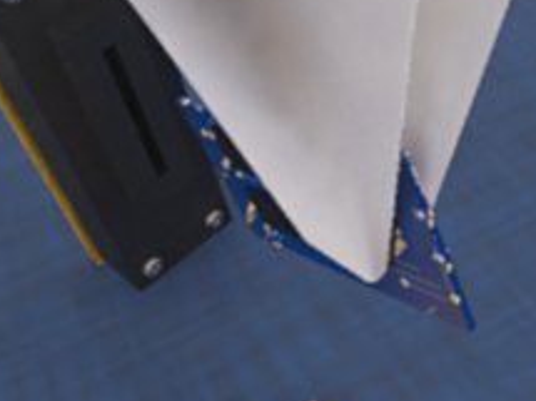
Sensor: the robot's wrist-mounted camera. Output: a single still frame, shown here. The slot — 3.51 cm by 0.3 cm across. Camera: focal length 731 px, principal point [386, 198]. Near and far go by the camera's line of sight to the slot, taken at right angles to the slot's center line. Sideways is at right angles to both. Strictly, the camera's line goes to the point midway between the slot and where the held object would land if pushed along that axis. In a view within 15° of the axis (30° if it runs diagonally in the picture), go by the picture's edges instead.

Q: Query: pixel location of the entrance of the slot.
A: [137, 116]
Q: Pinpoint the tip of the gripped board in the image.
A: [220, 169]
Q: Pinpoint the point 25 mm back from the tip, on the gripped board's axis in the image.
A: [296, 197]
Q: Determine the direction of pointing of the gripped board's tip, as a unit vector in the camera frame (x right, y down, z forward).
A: [-0.68, -0.22, 0.69]
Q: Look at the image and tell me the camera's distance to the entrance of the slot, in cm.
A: 16.5 cm
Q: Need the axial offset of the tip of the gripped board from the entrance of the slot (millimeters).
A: 25.6
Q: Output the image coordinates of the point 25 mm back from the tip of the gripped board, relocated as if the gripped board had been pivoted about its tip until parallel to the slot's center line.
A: [308, 226]
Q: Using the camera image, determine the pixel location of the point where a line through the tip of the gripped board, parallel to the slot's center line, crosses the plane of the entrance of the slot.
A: [144, 120]
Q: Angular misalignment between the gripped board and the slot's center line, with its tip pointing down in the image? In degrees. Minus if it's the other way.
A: +7
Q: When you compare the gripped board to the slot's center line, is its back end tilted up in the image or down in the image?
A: up
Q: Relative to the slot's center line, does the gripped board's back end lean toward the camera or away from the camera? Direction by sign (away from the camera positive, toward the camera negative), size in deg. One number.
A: -15
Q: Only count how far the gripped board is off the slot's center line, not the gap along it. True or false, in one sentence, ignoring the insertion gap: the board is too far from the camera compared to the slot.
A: True, it is too far from the camera.
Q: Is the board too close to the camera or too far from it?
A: Too far
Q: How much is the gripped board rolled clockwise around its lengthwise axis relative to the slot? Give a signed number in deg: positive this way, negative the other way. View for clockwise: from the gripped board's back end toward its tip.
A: -2
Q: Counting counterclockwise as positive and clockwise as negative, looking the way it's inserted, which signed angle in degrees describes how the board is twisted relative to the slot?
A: 2°
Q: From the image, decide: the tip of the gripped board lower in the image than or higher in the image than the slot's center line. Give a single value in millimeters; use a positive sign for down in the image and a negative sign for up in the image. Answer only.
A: 0.0
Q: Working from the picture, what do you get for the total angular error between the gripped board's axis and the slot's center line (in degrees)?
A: 17
